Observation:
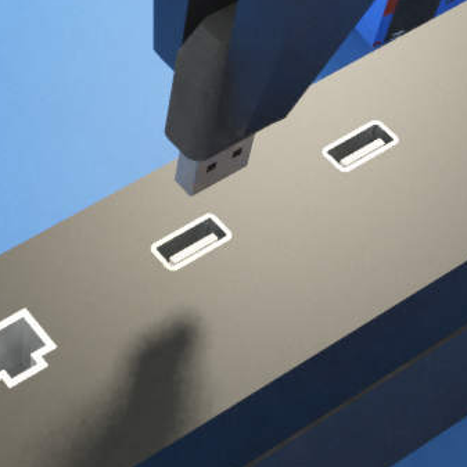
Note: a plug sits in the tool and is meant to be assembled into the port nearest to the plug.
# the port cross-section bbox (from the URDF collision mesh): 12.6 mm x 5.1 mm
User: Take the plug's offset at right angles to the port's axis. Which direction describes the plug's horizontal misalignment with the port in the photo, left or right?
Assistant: Right
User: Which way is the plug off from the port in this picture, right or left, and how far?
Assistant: Right, 0.8 mm
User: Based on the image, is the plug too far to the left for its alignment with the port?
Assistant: No
